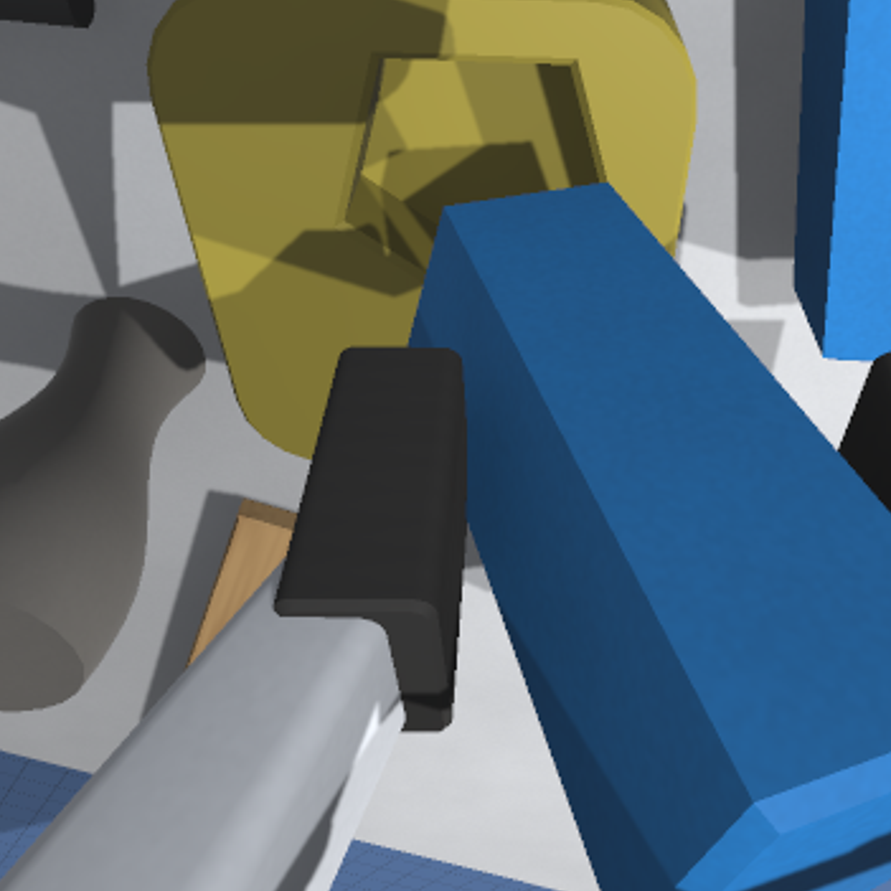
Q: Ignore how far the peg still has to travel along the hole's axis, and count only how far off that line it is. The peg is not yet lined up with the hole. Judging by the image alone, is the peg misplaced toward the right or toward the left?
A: Toward the right

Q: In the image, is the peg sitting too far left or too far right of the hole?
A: Right

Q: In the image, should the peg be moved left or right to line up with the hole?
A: Left

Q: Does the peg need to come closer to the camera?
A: Yes.

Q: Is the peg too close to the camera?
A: No.

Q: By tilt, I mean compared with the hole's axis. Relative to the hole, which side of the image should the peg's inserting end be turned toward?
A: Right

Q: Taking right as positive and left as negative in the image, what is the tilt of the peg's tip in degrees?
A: -19°

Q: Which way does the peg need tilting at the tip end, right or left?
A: Right
